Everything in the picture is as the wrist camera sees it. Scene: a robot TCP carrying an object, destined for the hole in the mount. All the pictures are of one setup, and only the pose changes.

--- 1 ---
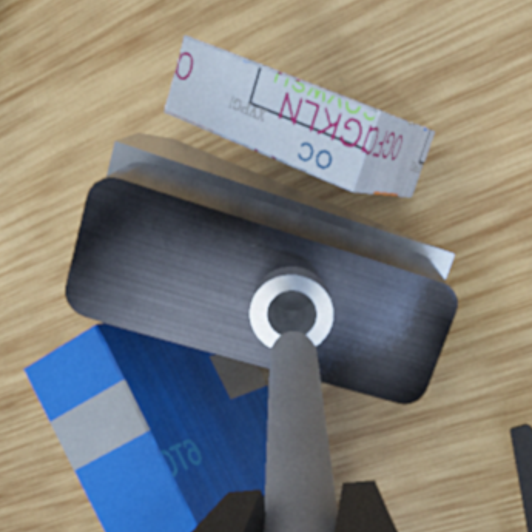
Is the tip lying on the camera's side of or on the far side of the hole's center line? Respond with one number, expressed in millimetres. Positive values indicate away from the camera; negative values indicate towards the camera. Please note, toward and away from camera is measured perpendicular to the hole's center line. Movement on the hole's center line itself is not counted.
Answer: 5.2
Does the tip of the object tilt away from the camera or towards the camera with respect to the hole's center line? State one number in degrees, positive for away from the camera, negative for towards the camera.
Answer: 0
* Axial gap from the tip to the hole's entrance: 13.1 mm

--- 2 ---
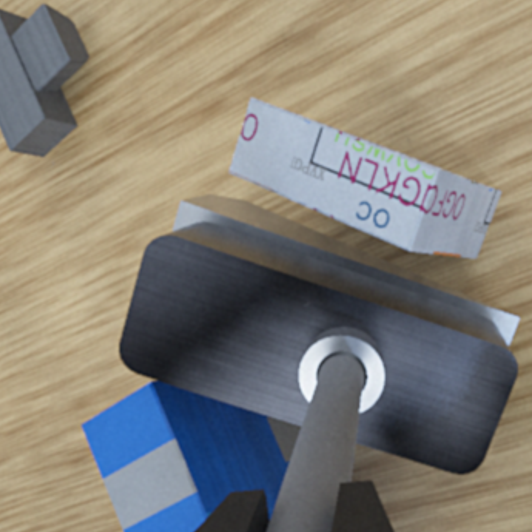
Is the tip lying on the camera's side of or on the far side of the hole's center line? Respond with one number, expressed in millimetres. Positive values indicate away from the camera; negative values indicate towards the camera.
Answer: 0.0
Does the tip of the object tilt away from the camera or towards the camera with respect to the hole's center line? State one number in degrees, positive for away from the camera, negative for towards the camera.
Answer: 0
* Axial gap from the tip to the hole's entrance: 0.1 mm

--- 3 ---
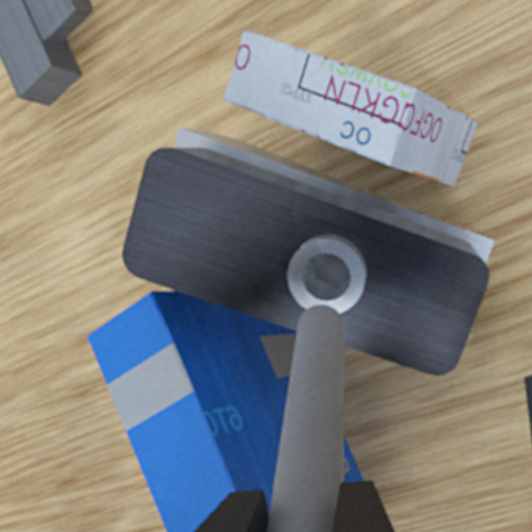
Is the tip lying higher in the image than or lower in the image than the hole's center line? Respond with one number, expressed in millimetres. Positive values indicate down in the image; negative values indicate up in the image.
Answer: 7.1
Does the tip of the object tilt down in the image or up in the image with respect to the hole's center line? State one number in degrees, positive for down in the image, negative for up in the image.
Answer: -10
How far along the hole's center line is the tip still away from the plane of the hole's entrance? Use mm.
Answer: Can't tell exactly from nearly end-on: about 16 to 37 mm. A side view would help.

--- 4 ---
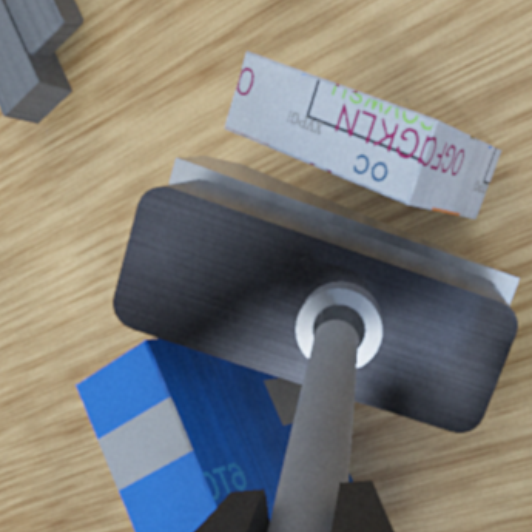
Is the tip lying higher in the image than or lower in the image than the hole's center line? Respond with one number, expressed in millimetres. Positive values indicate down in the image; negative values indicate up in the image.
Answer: 2.2
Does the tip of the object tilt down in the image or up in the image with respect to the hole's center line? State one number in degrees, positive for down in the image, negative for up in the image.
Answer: -6
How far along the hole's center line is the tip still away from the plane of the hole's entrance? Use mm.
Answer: Can't tell exactly from nearly end-on: about 0 to 12 mm. A side view would help.
